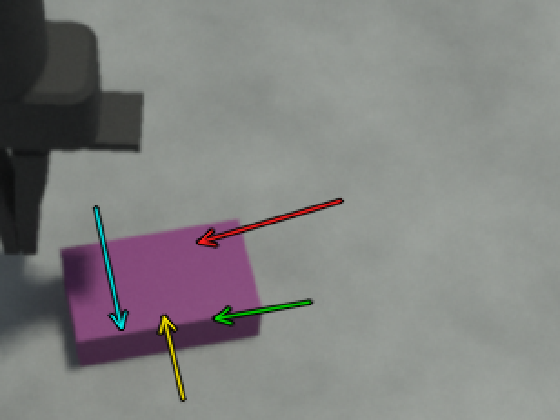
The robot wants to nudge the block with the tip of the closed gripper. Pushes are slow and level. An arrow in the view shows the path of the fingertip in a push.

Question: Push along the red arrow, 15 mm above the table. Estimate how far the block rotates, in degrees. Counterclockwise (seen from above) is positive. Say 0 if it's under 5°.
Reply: 8
